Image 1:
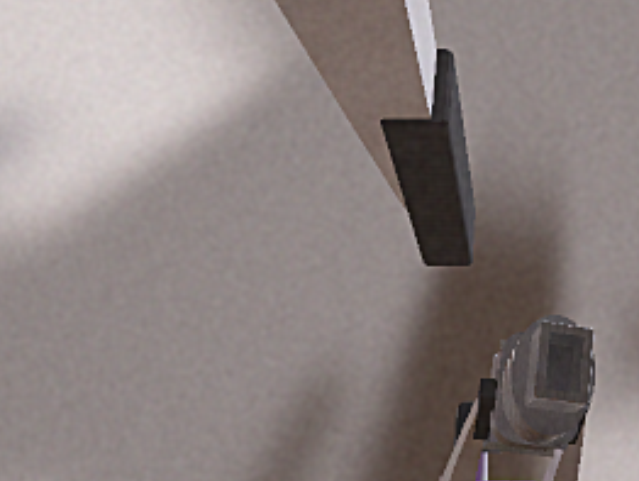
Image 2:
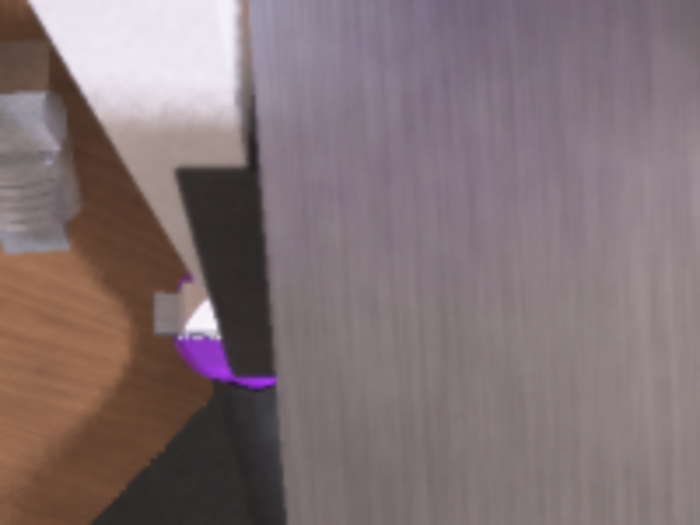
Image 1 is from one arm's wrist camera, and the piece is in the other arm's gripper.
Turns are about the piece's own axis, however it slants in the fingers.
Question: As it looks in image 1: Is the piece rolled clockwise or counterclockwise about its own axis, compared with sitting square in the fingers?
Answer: Clockwise
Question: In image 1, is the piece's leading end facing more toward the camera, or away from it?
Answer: Toward
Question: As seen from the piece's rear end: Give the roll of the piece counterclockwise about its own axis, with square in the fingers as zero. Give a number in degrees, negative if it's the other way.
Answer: 4
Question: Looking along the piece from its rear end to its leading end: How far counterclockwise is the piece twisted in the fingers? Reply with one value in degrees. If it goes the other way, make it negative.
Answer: 4
